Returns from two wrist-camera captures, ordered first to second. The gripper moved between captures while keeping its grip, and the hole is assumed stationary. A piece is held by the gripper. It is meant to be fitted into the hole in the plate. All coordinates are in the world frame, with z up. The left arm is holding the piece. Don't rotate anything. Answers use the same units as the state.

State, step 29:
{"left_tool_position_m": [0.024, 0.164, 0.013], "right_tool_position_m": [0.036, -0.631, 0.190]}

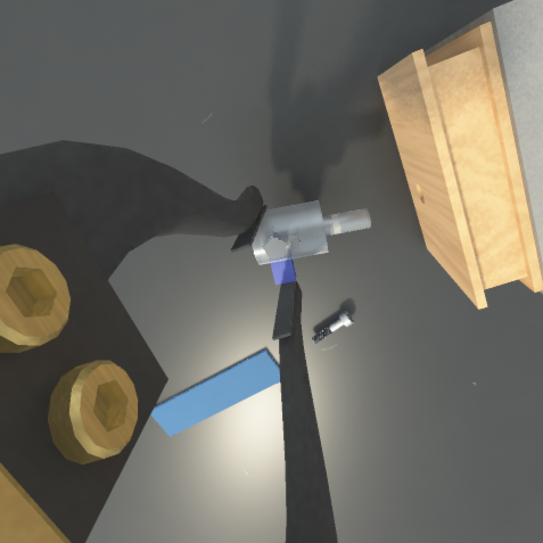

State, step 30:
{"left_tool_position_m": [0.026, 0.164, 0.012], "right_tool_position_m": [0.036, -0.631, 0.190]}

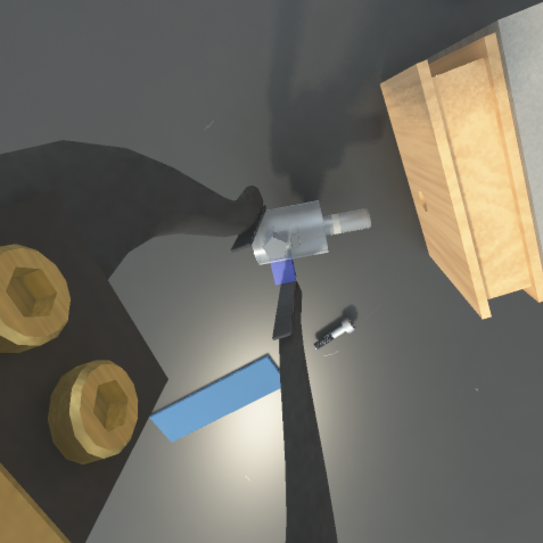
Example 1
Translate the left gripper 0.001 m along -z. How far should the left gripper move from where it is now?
[0.000, 0.000, -0.001]
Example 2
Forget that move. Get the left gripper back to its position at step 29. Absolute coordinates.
[0.024, 0.164, 0.013]
